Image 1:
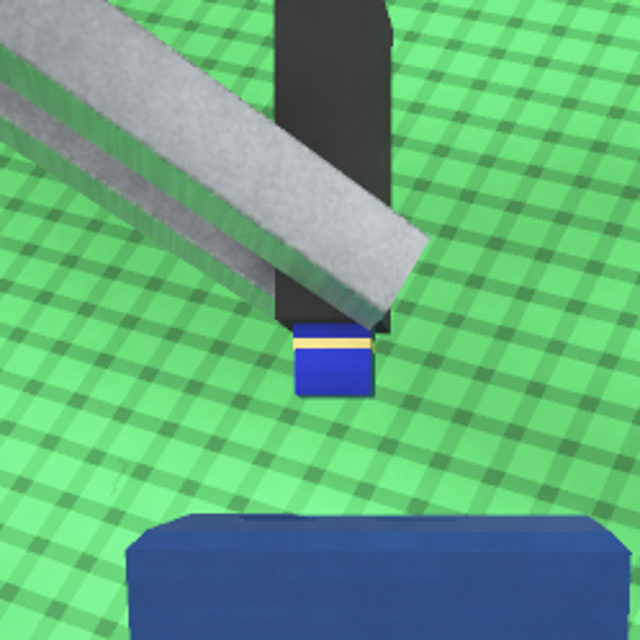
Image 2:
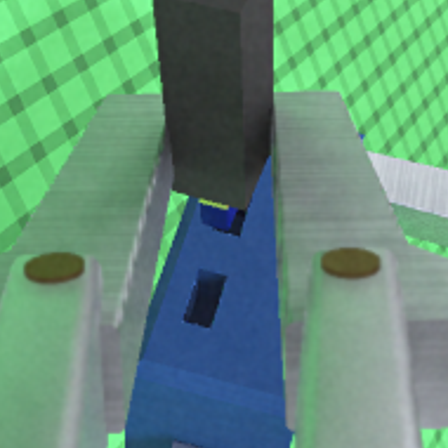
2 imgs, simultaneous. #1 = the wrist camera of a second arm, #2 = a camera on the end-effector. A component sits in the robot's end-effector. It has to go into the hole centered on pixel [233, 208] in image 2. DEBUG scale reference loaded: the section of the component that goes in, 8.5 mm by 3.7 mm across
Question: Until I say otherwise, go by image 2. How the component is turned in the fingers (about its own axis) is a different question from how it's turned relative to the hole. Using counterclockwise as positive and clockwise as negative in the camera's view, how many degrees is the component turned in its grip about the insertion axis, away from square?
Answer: -19°

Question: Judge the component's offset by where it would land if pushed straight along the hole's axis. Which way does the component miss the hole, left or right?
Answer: left

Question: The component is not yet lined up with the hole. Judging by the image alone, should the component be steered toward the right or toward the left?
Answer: Toward the right

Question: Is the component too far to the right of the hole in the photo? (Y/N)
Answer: N

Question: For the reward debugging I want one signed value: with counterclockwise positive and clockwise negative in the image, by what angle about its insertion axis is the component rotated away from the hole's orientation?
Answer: -5°

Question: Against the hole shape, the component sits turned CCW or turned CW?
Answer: CW

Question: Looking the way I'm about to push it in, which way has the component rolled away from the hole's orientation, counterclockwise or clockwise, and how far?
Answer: Clockwise, 5°.

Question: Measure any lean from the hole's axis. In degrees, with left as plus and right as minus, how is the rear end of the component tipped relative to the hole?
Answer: +6°

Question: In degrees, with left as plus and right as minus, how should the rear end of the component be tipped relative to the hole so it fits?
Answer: -6°

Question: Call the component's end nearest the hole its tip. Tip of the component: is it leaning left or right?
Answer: Right.

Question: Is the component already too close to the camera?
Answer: Yes

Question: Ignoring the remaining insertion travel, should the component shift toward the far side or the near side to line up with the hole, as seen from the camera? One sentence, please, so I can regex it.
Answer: It should shift toward the far side.
